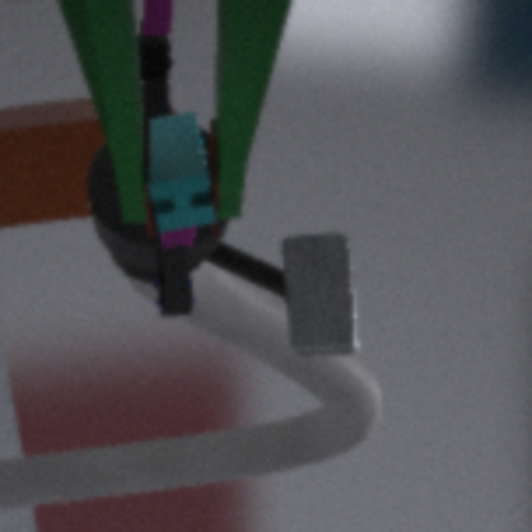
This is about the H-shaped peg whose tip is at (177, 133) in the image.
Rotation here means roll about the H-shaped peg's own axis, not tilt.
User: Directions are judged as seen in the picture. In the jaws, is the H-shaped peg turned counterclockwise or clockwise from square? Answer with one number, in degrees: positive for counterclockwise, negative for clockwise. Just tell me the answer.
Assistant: 10.4
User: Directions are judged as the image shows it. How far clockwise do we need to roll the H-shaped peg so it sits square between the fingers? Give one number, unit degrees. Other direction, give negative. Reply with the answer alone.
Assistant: 10.4
